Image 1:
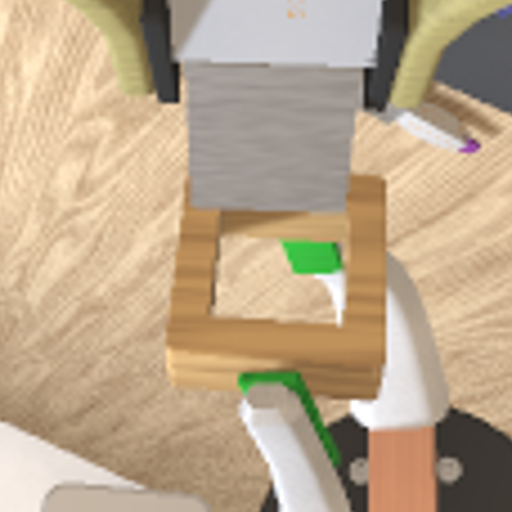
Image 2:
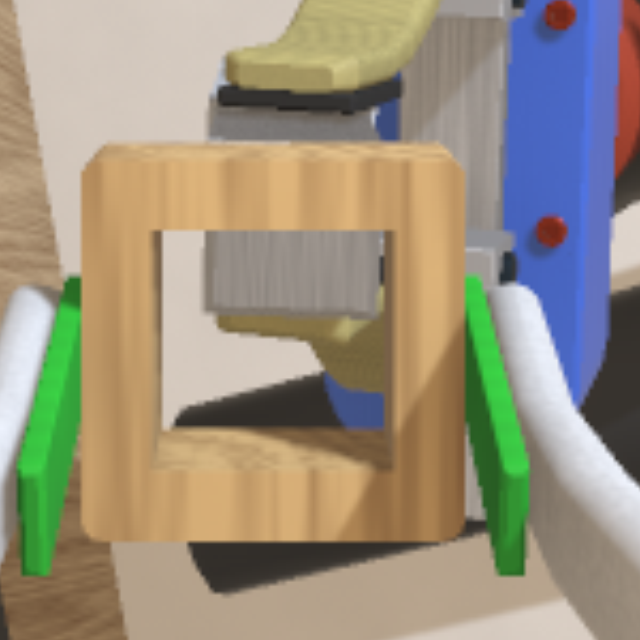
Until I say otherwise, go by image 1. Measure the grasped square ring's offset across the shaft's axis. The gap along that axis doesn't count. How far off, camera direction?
1.9 mm too far from the camera.
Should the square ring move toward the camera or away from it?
toward
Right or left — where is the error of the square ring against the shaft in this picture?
Right
